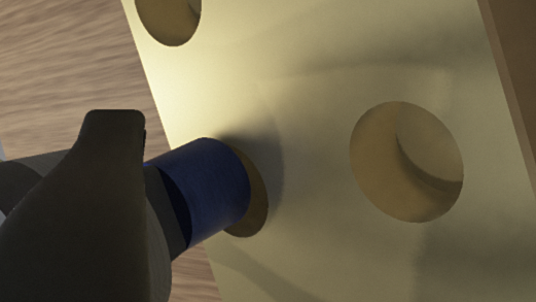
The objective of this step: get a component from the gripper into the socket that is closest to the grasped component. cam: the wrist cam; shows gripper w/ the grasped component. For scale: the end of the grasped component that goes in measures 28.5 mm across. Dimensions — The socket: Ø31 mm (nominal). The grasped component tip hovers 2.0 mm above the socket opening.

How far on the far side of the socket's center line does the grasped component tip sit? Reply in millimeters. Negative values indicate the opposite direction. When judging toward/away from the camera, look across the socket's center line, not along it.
0

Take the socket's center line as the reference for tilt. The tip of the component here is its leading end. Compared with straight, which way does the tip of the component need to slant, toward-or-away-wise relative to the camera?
Away from the camera

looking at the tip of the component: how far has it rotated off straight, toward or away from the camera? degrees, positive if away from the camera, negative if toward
-2°

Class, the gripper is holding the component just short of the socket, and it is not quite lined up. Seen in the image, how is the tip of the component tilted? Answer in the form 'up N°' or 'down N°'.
up 2°

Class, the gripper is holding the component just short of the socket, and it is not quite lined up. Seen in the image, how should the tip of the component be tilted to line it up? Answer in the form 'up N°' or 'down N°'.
down 2°
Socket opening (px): (230, 191)
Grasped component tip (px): (218, 179)
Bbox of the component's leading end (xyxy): [188, 137, 251, 219]
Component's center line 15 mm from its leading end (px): (183, 196)
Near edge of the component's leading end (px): (244, 166)
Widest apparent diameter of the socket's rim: 100 px
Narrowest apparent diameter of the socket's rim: 65 px
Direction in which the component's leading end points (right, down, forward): [0.72, -0.33, 0.61]
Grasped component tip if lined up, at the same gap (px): (225, 193)
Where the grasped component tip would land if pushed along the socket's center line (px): (222, 177)
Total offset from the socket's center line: 5 mm
